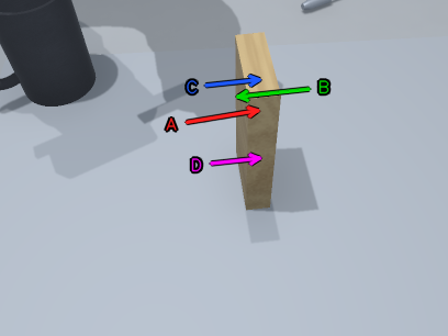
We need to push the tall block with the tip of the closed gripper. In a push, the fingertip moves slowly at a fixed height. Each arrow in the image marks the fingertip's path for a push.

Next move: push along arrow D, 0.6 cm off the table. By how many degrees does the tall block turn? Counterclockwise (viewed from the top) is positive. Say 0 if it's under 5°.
-38
